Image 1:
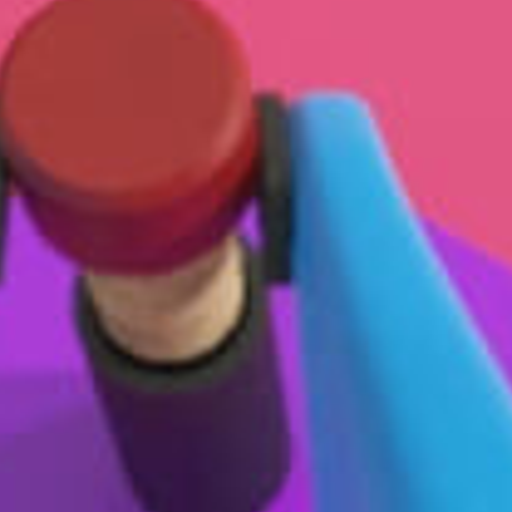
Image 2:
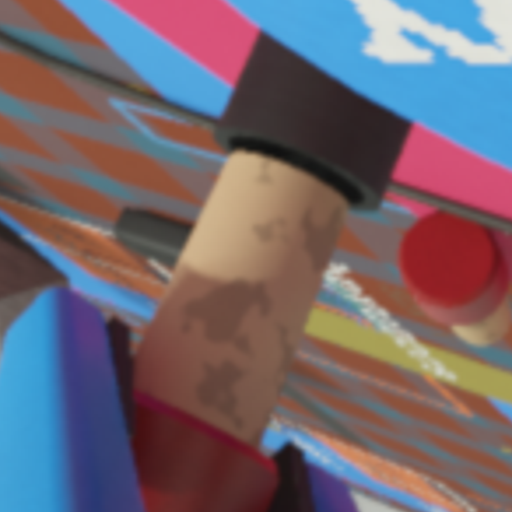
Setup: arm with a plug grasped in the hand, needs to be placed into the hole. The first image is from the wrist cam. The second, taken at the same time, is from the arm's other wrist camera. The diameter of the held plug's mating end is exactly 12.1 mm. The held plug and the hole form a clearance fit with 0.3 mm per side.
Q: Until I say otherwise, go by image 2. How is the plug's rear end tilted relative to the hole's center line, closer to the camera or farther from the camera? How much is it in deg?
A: 0°
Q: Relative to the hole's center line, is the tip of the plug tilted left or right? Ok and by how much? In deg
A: 0°
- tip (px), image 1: (169, 290)
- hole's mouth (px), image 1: (169, 297)
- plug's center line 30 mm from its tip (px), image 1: (125, 113)
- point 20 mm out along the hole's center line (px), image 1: (142, 187)
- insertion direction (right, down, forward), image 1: [0.11, 0.55, 0.83]
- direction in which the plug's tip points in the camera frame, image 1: [0.11, 0.55, 0.83]
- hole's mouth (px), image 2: (295, 170)
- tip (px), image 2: (289, 183)
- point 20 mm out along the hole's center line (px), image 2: (202, 389)
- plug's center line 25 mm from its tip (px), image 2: (169, 462)
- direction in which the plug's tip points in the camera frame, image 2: [0.42, -0.84, 0.33]
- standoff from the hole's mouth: 1 mm
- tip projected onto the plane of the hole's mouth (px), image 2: (294, 170)
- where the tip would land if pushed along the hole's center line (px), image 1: (170, 297)
